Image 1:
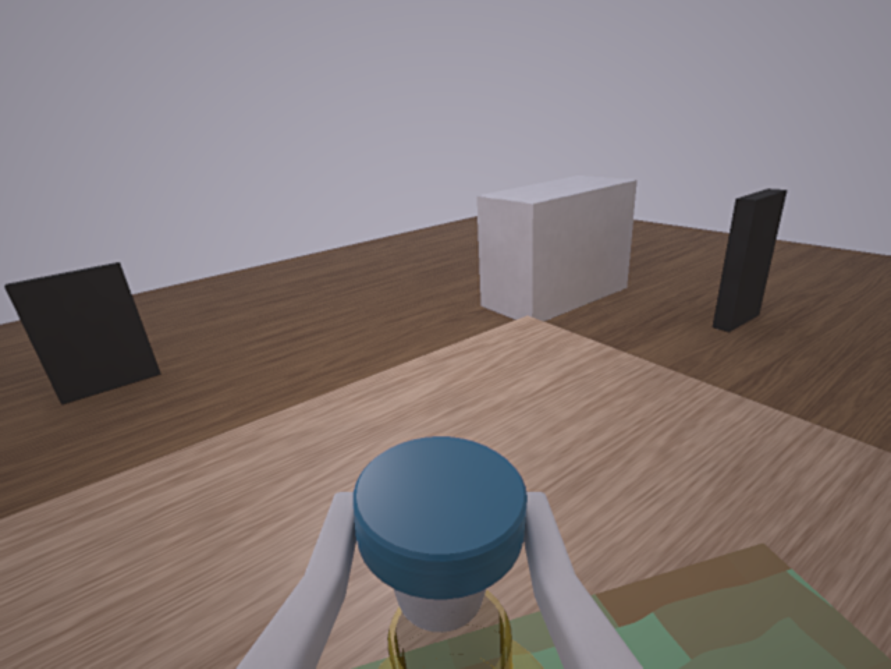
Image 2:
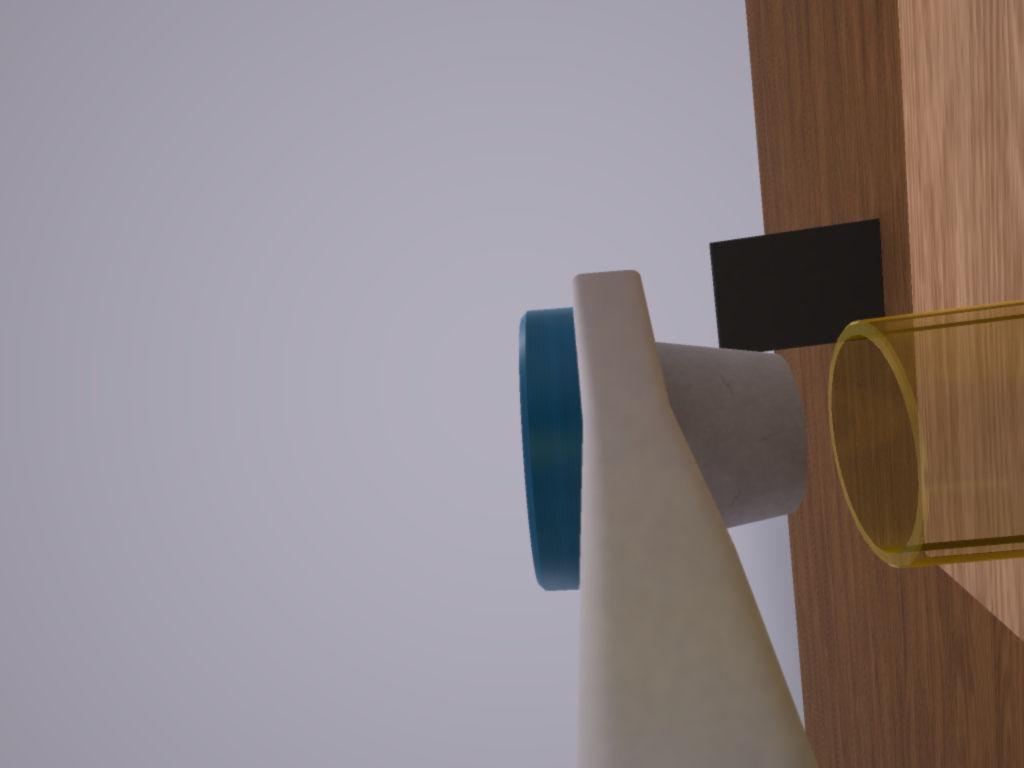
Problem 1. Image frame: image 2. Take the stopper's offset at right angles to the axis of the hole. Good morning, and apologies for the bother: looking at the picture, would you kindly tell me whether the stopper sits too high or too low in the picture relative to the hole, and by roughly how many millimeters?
Too high, by 2.8 mm
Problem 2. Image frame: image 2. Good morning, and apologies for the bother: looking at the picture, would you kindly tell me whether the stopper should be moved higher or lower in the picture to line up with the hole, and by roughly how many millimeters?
Lower, by 2.8 mm
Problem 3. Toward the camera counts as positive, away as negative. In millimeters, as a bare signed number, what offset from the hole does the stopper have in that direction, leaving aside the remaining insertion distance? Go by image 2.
-4.4
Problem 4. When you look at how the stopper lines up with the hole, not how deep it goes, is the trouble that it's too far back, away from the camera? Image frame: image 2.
Yes
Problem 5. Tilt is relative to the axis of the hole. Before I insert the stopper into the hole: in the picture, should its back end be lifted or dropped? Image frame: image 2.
Dropped
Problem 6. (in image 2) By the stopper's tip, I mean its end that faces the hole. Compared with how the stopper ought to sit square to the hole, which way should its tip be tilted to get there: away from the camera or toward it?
Toward it
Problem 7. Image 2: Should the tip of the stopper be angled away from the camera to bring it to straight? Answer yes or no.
no
